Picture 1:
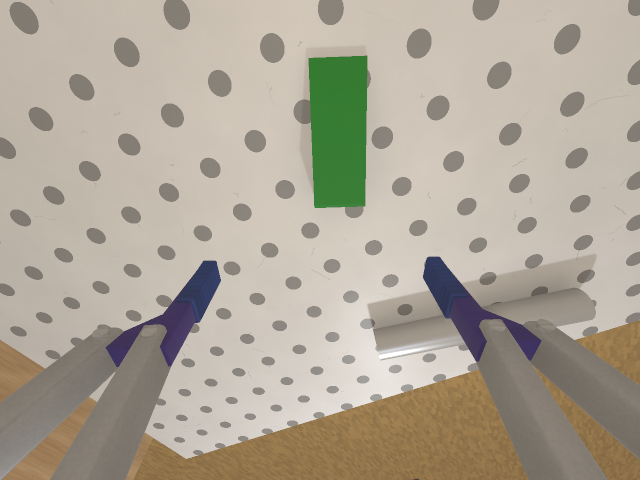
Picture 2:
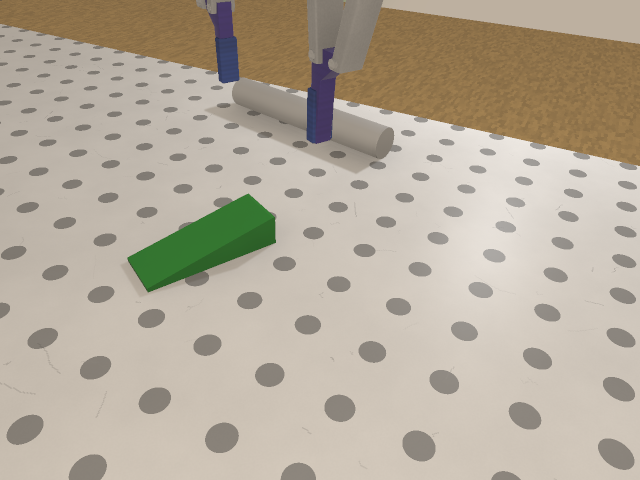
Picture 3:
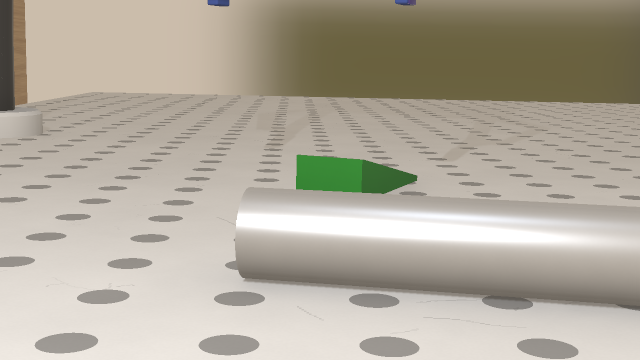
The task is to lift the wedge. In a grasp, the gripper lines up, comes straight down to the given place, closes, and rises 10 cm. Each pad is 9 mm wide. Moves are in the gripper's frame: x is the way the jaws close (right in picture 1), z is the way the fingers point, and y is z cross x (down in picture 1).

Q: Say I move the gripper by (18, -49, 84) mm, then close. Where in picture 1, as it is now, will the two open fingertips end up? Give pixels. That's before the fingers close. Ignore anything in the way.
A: (273, 132) and (420, 129)

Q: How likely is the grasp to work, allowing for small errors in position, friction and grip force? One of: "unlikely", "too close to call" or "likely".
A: too close to call

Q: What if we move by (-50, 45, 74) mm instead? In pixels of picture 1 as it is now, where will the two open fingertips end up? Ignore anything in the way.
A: (195, 264) and (317, 262)

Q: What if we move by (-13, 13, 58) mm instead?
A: (231, 237) and (372, 234)
